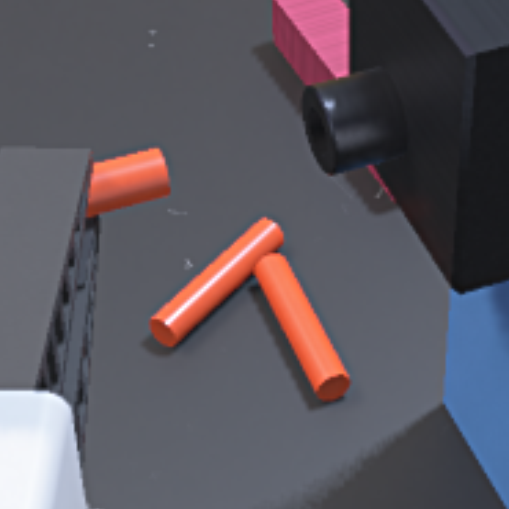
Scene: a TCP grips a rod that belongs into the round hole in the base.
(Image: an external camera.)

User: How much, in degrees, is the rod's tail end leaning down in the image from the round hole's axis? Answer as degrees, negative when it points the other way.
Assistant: -0.1
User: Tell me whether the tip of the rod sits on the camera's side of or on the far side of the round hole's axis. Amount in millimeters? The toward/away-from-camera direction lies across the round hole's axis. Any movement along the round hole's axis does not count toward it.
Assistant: 0.0 mm
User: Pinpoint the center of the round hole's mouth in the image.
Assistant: [317, 131]
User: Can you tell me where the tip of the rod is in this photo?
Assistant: [162, 172]
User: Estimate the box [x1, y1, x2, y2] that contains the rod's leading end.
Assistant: [154, 148, 170, 195]
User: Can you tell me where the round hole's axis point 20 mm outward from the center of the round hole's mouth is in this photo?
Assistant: [195, 163]
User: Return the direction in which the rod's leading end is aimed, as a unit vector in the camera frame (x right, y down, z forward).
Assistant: [0.93, -0.24, 0.28]
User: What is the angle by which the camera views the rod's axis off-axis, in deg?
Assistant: 78.8°
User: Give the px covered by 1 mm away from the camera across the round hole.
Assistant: 1.8
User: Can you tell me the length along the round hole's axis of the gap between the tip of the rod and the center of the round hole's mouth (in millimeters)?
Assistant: 25.3 mm
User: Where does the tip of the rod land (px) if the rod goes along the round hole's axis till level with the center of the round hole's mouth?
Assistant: [317, 131]
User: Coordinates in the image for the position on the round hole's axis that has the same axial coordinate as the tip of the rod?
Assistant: [162, 172]
